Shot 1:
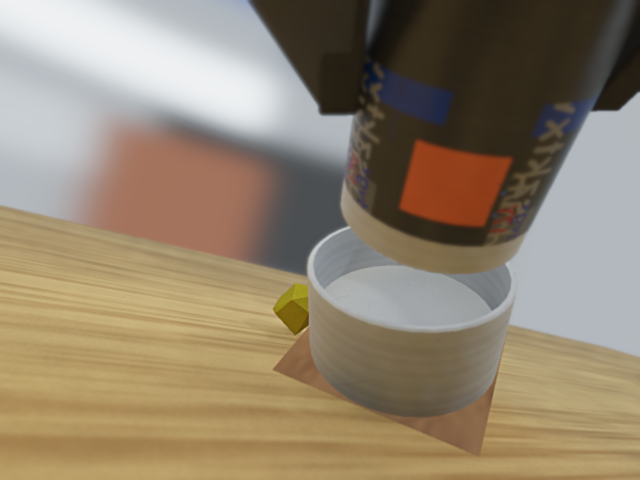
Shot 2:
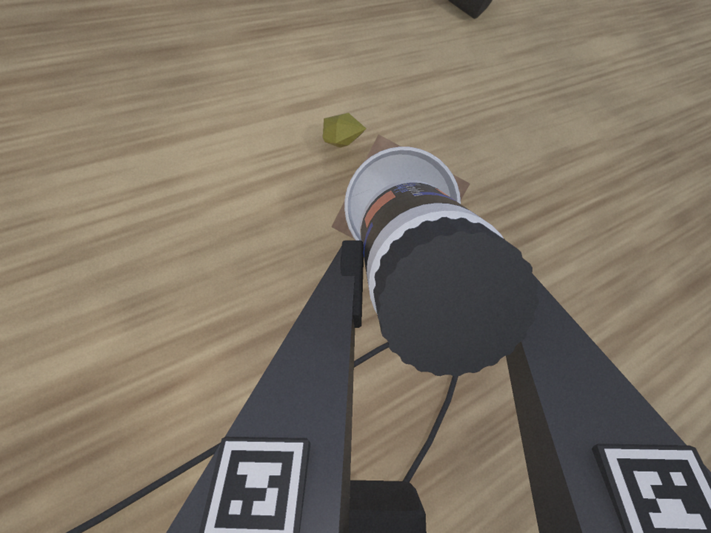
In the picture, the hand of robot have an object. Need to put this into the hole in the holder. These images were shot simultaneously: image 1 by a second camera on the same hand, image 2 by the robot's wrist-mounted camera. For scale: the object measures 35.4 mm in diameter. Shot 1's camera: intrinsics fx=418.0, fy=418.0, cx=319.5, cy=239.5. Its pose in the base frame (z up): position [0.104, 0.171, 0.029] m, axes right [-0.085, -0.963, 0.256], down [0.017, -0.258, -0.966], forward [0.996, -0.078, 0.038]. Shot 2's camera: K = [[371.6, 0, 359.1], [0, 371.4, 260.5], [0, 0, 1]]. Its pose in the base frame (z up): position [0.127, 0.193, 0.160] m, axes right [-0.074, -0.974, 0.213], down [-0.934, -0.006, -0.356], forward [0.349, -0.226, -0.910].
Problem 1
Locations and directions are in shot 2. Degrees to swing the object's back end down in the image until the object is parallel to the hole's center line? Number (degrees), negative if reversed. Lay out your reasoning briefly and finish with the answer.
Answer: Leading end at (407, 227)
50 mm back along its center line: (440, 280)
If it were straight, that would be at (421, 242)
The difference has a component of 38.1 px down in the image
At about 4.05 px/mm, that's 38.1 / 4.05 = 9.4 mm
Its back end leans asin(9.4 / 50) = 11° that way, so its leading end points up in the image
Answer: -11

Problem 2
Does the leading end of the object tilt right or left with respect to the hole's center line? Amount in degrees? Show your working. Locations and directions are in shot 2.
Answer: Leading end at (407, 227)
50 mm back along its center line: (440, 280)
If it were straight, that would be at (421, 242)
The difference has a component of 20.8 px right
At about 4.15 px/mm, that's 20.8 / 4.15 = 5.0 mm
Its back end leans asin(5.0 / 50) = 6° that way, so its leading end points left
Answer: 6 degrees left

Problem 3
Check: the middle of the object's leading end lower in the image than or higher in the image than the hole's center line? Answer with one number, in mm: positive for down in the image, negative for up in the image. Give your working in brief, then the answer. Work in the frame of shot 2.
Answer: Leading end at (407, 227), hole at (402, 206)
Gap along the axis ≈ 14.9 mm
Pushed straight in, it lands at (404, 224)
Its miss has a component of 18.2 px down in the image
Scale that way ≈ 2.45 px/mm
Offset = 18.2 / 2.45 = 7.4 mm
Answer: 7.4
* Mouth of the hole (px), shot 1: (408, 263)
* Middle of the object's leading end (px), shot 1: (427, 219)
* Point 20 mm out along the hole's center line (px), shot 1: (416, 182)
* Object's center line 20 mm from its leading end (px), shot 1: (455, 126)
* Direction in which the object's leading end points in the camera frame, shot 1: [-0.08, 0.77, 0.63]
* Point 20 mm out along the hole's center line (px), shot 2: (405, 207)
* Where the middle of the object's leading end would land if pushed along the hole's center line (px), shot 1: (419, 281)

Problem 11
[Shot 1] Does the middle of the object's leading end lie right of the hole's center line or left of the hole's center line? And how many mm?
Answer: 2.9 mm right

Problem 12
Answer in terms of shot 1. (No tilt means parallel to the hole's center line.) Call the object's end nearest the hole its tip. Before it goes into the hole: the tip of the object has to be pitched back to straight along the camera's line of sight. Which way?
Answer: Toward the lens

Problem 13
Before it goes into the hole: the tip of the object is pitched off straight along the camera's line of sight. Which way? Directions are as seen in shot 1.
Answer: Away from the lens

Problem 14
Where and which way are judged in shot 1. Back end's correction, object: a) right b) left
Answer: b

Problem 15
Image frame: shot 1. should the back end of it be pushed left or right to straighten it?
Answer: left
